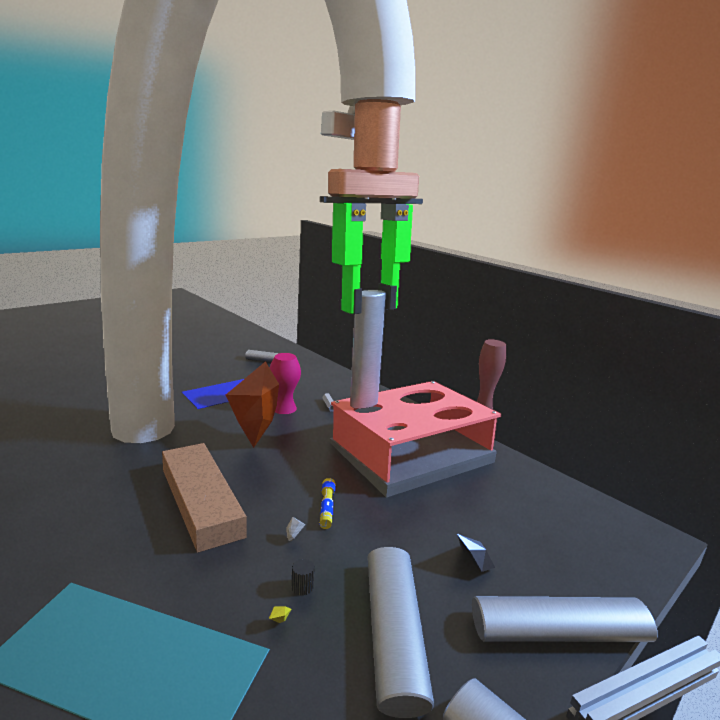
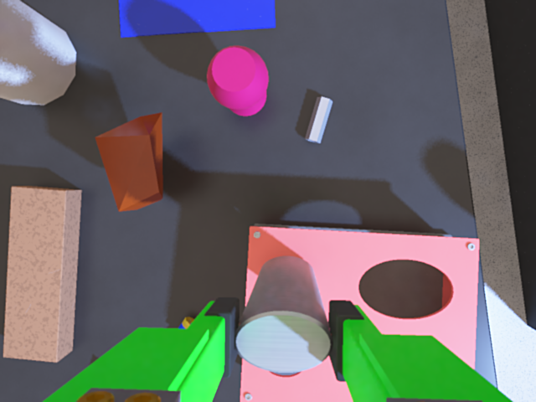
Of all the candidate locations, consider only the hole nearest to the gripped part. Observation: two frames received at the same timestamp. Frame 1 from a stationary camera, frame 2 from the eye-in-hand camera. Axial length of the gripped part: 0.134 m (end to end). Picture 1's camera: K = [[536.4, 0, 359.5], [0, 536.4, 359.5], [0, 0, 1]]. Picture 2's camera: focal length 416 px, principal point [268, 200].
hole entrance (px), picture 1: [368, 408]
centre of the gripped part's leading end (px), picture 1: [363, 404]
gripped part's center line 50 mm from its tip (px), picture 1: [366, 364]
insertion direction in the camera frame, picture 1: [-0.03, 0.95, 0.31]
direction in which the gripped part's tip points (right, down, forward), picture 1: [-0.05, 0.93, 0.36]
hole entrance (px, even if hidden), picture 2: [288, 282]
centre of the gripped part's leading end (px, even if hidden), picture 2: [287, 272]
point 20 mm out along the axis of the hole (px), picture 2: [289, 287]
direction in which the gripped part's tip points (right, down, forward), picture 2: [0.06, -0.02, 1.00]
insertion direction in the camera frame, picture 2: [0.04, 0.03, 1.00]
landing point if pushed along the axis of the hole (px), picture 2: [287, 271]
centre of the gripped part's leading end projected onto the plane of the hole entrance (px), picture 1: [363, 406]

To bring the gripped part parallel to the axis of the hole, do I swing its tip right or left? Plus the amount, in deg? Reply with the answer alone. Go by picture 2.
left, 1°

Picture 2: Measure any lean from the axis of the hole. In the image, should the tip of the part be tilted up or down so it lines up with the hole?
down

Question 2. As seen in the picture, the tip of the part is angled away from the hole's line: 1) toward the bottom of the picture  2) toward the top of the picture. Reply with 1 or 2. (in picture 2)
2

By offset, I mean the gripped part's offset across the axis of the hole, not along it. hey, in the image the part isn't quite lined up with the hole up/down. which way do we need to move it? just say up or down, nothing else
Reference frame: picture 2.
down

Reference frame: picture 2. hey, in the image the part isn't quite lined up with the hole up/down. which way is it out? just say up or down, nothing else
up

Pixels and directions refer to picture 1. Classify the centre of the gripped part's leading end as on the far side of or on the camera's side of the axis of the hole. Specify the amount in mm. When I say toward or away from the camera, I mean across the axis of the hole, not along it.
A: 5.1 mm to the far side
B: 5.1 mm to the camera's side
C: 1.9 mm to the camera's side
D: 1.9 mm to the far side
A

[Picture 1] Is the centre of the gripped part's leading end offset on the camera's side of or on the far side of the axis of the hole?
far side
